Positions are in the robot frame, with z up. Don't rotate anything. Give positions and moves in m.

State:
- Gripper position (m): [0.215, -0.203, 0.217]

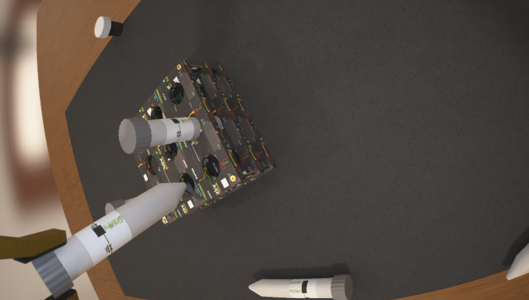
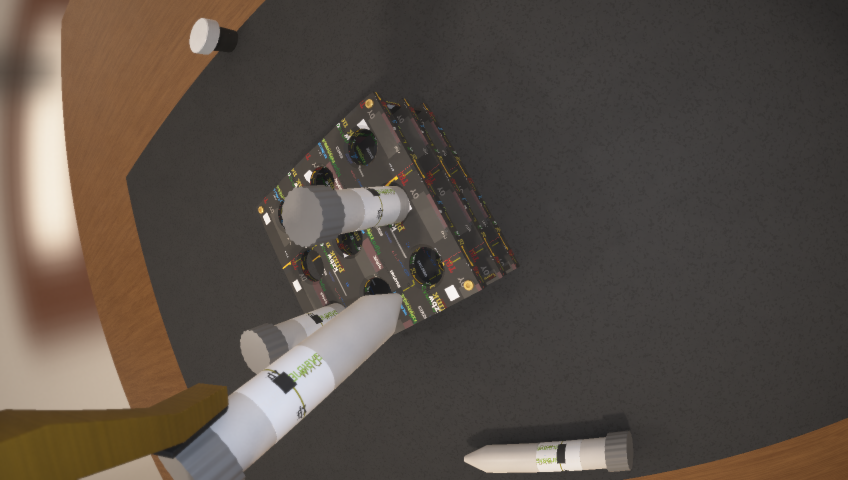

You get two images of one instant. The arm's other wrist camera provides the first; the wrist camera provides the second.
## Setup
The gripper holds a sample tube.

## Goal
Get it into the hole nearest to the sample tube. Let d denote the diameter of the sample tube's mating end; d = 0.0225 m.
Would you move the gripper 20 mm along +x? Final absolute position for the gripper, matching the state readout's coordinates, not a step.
[0.235, -0.203, 0.217]
